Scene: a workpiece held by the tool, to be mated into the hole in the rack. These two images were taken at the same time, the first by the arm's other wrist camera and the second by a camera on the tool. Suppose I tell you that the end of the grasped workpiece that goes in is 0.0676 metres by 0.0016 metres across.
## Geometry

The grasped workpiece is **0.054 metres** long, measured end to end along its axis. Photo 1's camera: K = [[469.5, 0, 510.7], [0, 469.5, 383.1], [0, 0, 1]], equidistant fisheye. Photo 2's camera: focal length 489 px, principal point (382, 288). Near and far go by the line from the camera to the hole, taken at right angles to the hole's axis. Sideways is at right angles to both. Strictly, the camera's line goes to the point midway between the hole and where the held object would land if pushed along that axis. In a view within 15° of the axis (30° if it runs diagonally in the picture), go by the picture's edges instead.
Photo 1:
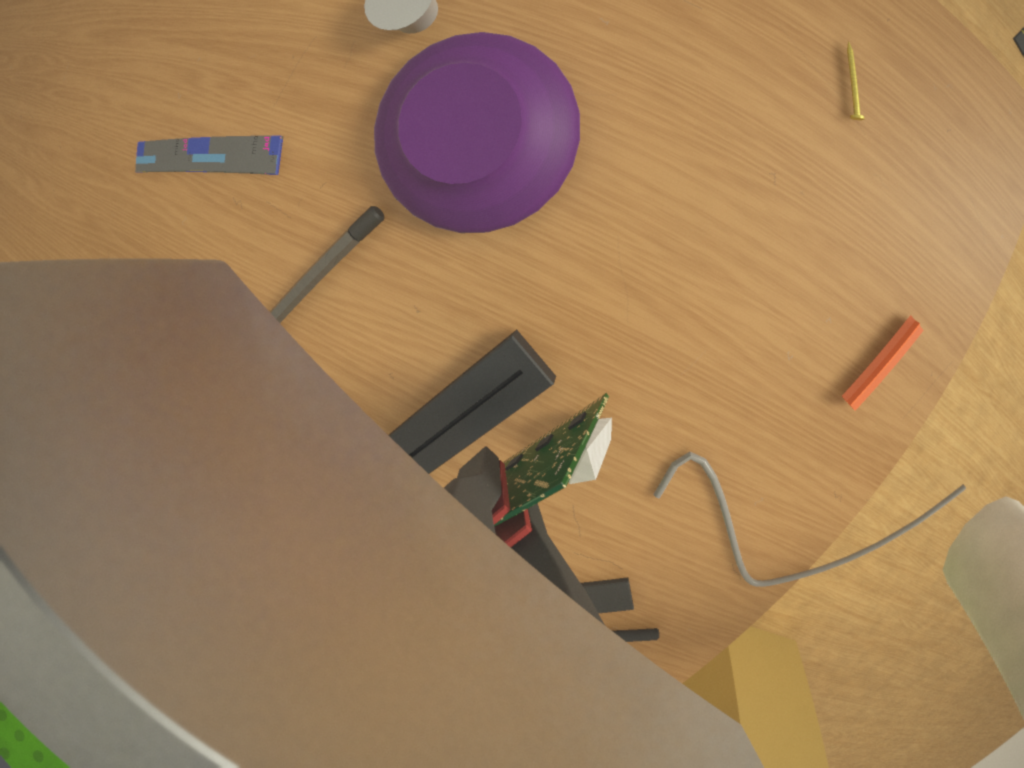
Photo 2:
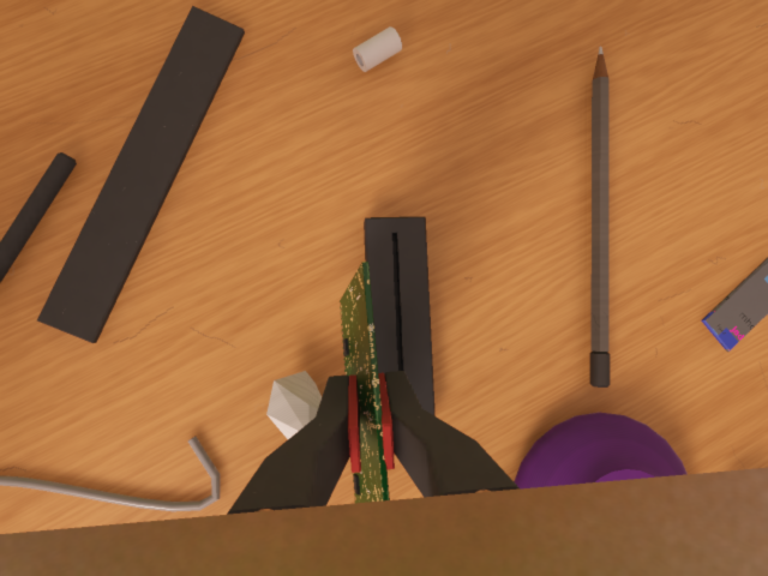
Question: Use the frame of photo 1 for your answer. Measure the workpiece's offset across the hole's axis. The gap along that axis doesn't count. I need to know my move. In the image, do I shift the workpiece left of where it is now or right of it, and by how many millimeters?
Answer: Left of it, 29.5 mm
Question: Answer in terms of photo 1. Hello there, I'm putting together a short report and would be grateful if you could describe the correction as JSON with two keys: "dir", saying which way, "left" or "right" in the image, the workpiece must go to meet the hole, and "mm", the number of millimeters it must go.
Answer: {"dir": "left", "mm": 29.5}
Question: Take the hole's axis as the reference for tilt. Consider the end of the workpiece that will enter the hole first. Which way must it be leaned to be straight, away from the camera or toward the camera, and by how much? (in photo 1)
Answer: Away from the camera, 5°
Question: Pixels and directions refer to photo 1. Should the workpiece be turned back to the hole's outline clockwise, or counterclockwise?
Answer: clockwise
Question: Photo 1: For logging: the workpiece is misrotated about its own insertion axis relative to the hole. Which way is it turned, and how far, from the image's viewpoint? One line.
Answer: counterclockwise 2 degrees
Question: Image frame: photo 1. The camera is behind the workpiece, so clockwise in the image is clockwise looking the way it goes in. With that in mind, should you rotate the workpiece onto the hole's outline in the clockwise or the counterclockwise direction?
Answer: Rotate it in the clockwise direction.
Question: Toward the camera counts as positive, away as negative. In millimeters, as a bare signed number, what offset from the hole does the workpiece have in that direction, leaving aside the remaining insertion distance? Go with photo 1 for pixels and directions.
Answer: 15.0
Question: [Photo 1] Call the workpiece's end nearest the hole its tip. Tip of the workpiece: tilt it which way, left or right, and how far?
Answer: 9° to the left
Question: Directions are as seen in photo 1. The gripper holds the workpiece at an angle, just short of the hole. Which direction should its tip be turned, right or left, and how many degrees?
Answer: Left, 9 degrees
